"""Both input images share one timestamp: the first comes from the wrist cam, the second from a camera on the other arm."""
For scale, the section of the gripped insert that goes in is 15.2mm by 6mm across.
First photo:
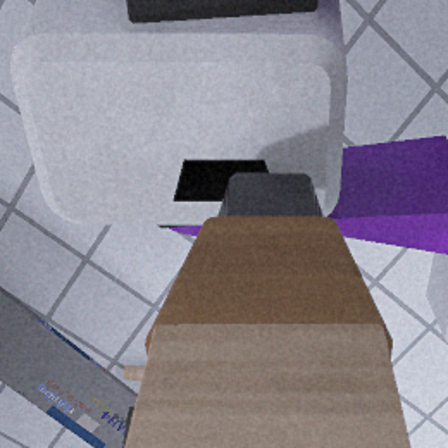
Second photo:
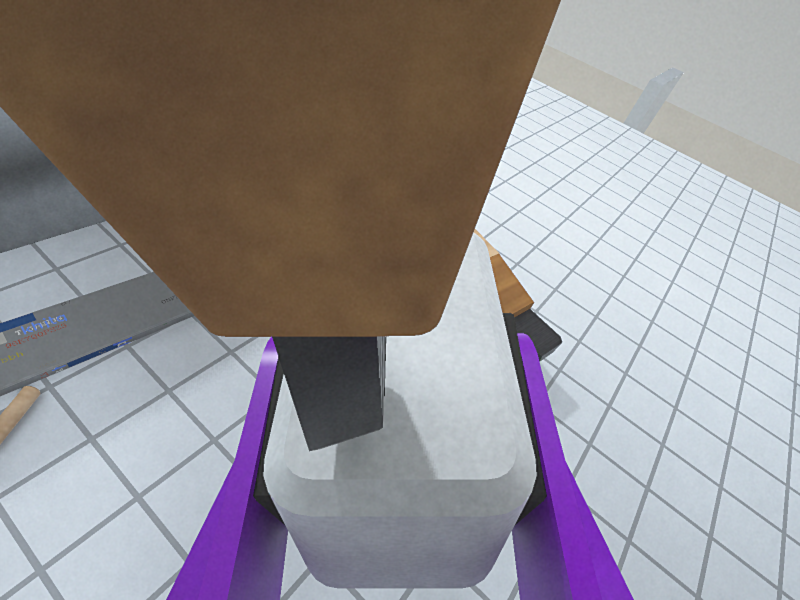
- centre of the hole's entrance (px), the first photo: [225, 180]
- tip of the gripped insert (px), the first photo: [270, 190]
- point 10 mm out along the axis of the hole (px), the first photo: [222, 221]
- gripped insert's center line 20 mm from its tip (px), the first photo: [270, 279]
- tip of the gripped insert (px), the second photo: [354, 387]
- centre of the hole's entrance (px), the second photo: [357, 353]
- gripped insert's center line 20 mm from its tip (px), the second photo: [330, 213]
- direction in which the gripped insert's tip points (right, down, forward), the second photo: [0.01, 0.71, 0.71]
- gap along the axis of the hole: 3 mm
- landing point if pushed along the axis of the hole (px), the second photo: [356, 403]
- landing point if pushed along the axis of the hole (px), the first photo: [270, 178]
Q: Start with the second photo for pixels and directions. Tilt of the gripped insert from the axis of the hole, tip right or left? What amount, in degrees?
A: 0°
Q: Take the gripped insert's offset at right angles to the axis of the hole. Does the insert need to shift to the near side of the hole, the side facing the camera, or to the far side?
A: far
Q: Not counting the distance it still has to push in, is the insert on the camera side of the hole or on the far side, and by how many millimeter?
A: On the camera side, 6 mm.
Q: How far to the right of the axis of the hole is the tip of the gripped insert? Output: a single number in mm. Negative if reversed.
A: -1
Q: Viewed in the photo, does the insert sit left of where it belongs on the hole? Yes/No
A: Yes
